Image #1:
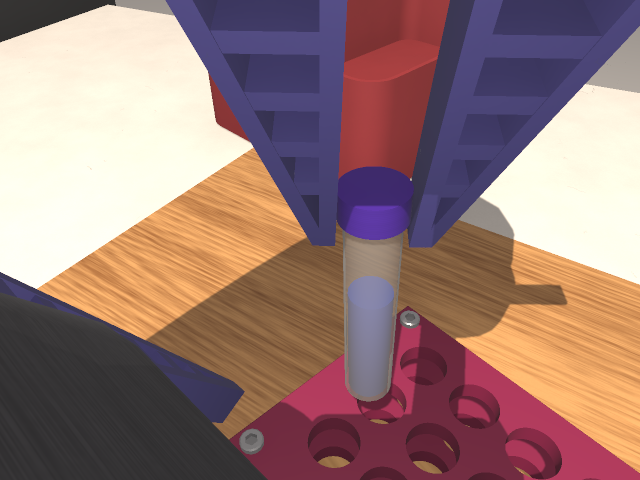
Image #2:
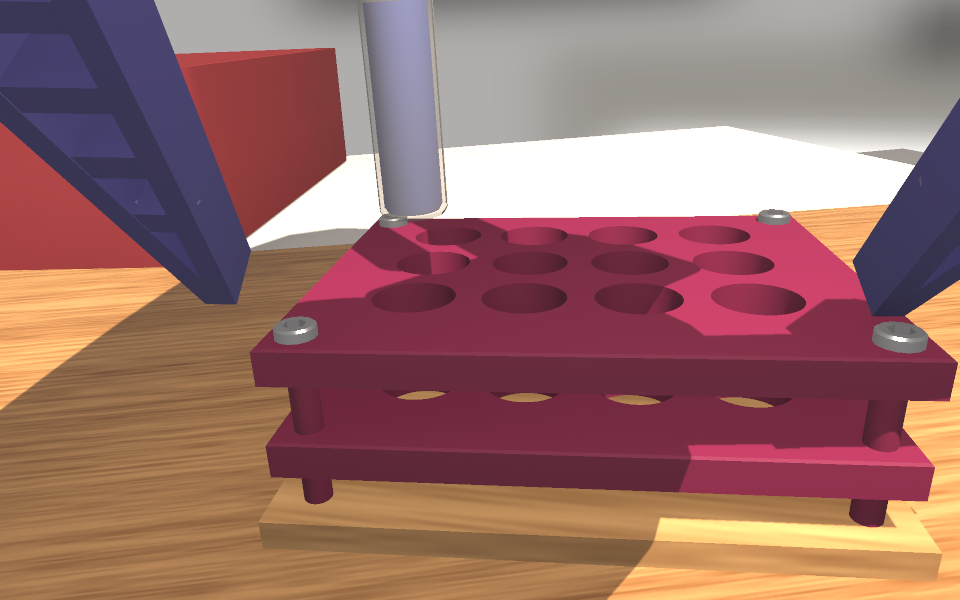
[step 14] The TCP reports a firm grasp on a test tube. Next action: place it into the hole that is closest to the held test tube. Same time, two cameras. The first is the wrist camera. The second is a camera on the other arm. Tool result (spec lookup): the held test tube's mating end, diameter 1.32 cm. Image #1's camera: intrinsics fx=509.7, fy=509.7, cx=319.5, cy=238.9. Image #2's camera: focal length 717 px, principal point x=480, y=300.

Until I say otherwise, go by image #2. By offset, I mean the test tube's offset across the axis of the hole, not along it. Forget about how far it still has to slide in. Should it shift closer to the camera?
No

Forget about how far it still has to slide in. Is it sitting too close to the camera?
Yes

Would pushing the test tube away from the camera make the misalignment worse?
No

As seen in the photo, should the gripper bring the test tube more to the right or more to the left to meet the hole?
It should bring it more to the right.
